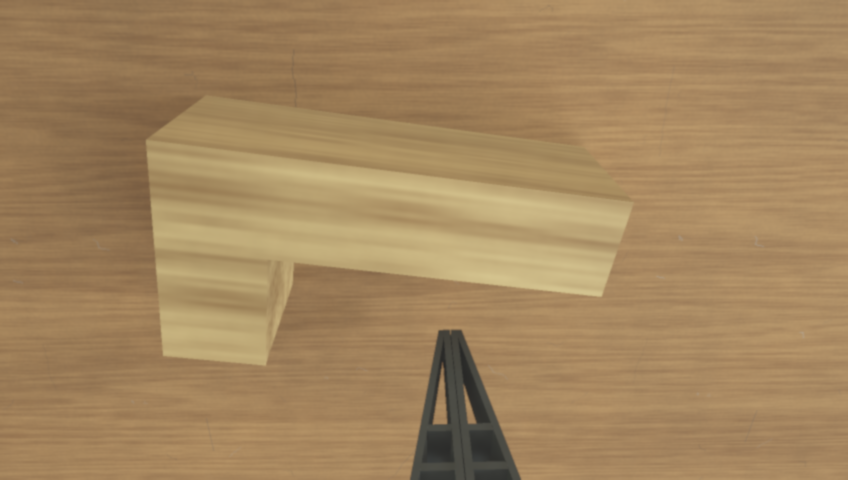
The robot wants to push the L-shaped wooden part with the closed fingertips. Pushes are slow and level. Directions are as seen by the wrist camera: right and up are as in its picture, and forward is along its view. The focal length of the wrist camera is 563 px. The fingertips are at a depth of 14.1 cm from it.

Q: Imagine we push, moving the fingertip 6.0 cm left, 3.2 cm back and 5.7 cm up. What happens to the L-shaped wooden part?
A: It slides, and turns clockwise by about 40° (seen from above).

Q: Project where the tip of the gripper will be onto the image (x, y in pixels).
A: [146, 78]
